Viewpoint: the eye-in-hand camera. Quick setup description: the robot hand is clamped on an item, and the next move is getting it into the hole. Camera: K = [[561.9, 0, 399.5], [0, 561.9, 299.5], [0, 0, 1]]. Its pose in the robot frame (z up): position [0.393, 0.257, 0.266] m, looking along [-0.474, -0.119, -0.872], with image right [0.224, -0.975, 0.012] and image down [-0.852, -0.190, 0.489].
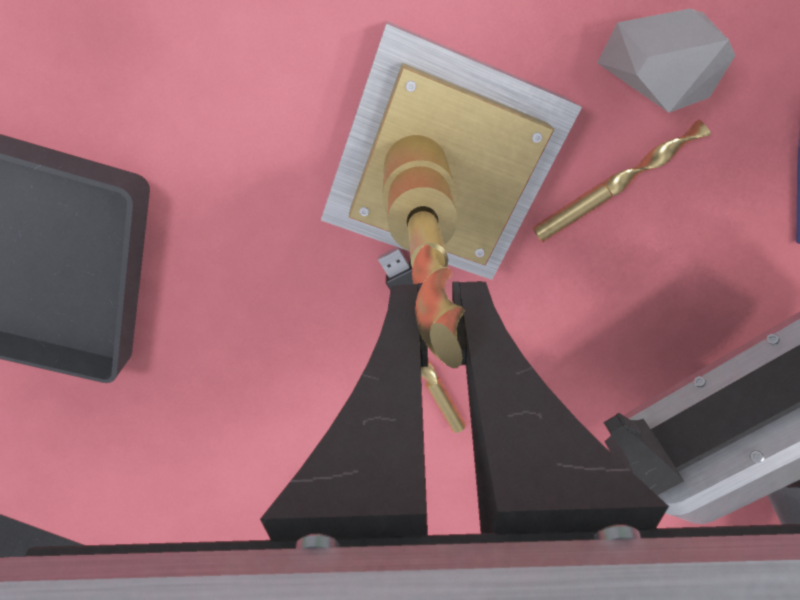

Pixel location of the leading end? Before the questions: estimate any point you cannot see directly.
(422,225)
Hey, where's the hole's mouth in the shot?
(422,221)
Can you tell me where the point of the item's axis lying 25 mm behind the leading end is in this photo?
(426,246)
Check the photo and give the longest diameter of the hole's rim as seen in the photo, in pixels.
32
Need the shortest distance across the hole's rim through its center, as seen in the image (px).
30
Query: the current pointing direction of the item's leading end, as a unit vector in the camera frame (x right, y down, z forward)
[-0.01, -0.35, 0.94]
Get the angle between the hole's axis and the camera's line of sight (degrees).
21
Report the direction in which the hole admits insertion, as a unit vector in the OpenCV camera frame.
[-0.01, -0.49, 0.87]
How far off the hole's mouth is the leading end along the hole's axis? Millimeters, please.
2 mm
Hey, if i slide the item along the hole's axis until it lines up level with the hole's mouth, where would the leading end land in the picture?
(422,223)
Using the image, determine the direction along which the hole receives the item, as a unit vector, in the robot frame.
[0.00, 0.00, -1.00]
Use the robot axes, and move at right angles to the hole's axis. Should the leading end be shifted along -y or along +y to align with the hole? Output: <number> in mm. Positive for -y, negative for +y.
0
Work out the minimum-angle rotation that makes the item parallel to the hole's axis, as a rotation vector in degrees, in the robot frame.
[2, -8, 0]
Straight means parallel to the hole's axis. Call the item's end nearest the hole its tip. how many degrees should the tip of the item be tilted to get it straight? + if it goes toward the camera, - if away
+8°
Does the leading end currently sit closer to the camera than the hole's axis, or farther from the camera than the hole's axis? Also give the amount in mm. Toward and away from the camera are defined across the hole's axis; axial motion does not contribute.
1 mm farther
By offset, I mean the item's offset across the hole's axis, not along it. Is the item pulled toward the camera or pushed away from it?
pushed
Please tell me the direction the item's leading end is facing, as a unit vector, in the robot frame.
[-0.14, -0.04, -0.99]
